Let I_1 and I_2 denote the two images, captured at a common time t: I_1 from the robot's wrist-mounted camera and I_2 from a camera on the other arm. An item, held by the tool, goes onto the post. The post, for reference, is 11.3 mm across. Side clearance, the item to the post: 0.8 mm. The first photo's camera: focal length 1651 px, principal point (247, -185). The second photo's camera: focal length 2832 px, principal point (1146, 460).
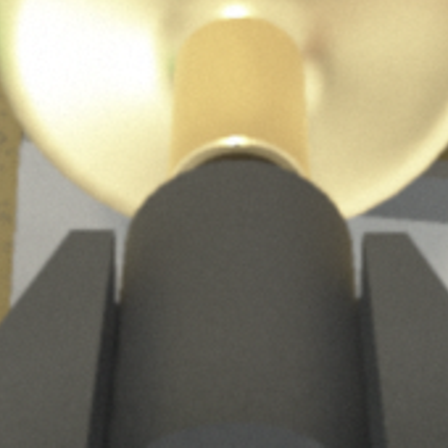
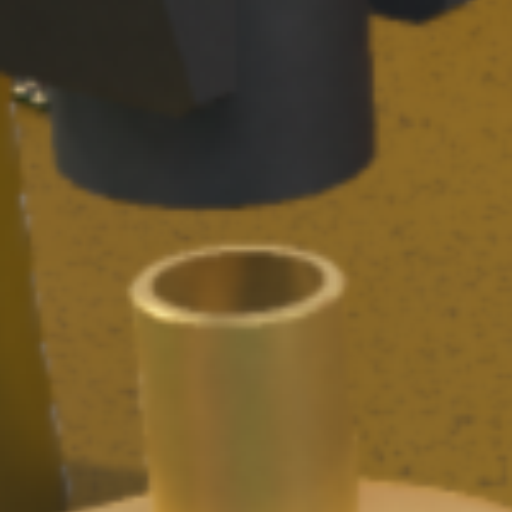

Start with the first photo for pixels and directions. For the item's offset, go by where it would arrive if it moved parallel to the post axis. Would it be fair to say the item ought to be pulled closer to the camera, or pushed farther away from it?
pushed
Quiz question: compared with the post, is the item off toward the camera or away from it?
Toward it
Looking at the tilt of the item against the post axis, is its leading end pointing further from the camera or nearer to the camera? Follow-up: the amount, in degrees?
0°
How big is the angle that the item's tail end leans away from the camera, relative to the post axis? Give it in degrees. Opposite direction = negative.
0
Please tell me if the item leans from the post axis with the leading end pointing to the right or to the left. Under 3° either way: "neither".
neither
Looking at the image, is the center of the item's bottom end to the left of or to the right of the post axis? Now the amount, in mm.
0.0 mm
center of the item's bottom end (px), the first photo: (238, 252)
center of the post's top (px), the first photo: (238, 201)
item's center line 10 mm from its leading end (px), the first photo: (237, 349)
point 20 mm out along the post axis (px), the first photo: (236, 390)
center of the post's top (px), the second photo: (239, 281)
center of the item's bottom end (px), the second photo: (218, 157)
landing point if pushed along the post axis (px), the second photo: (227, 278)
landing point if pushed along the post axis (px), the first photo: (239, 192)
